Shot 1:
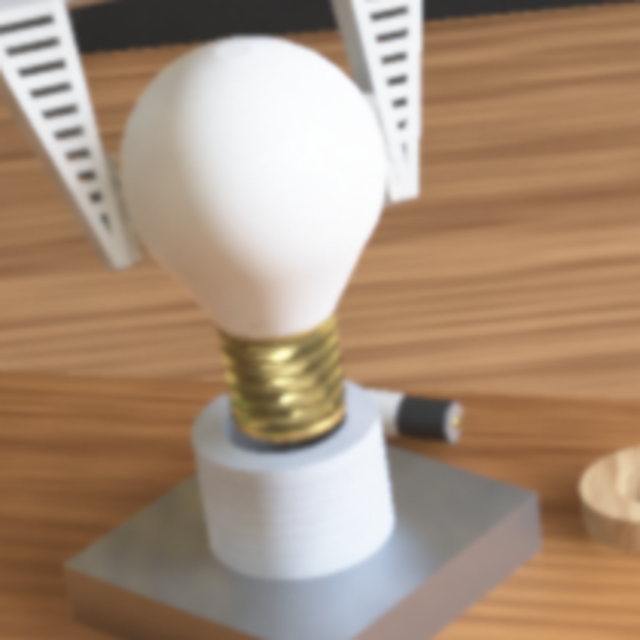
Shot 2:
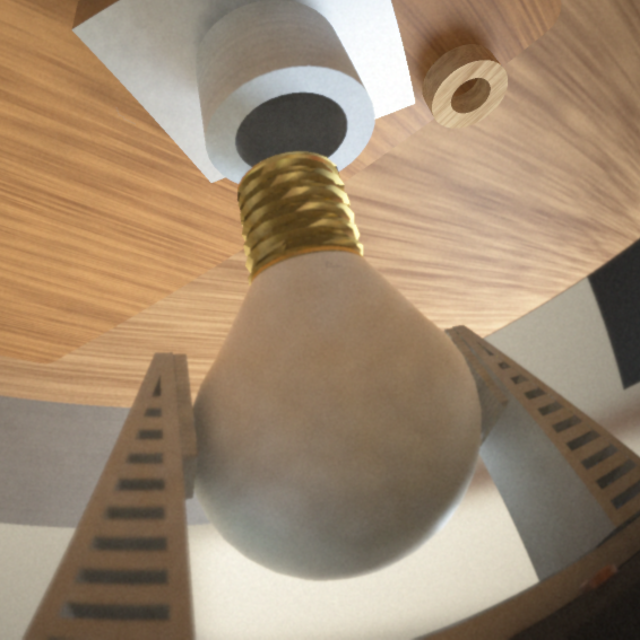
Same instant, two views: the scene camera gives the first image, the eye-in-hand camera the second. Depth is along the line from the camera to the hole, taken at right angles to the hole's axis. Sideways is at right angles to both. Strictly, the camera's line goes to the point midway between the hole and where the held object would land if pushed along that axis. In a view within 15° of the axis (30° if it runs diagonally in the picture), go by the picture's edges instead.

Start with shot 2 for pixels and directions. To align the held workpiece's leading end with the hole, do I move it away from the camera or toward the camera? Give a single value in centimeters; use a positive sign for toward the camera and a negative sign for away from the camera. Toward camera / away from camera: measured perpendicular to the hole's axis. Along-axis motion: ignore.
0.81

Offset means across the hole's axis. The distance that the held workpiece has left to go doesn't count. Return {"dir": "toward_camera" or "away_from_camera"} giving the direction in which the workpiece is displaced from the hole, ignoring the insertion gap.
{"dir": "away_from_camera"}

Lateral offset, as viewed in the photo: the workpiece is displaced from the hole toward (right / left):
Left

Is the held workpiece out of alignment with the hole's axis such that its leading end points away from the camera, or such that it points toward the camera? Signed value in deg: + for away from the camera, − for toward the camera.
0
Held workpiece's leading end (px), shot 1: (290, 413)
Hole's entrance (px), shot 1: (284, 422)
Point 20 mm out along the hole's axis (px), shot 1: (272, 343)
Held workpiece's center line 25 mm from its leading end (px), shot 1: (274, 312)
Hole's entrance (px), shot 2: (292, 136)
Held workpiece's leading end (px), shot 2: (287, 184)
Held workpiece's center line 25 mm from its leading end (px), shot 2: (308, 278)
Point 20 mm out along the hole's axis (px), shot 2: (311, 205)
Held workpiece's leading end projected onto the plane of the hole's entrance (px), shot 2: (282, 161)
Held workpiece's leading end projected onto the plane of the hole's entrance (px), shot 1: (294, 441)

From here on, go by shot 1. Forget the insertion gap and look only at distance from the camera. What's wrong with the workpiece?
Too close to the camera.

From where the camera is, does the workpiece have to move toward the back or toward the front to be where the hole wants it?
back
